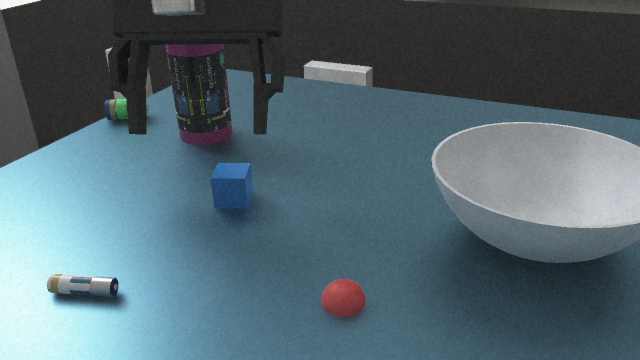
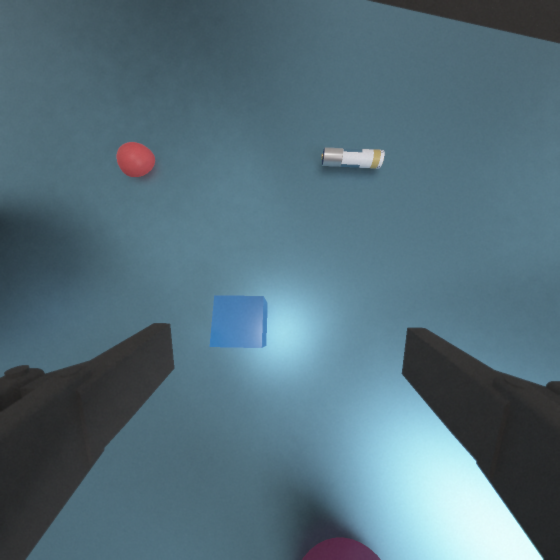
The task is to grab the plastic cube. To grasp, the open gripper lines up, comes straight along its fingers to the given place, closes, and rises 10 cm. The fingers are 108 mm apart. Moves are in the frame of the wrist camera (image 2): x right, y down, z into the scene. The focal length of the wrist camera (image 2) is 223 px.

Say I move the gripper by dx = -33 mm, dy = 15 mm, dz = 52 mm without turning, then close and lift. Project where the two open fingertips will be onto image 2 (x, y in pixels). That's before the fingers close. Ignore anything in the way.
(161, 345) and (314, 348)

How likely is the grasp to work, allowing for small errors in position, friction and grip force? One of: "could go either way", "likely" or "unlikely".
likely

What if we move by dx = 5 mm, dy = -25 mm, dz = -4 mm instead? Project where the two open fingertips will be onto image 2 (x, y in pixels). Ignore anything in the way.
(178, 294) and (420, 297)

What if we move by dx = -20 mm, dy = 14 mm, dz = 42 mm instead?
(173, 348) and (337, 352)
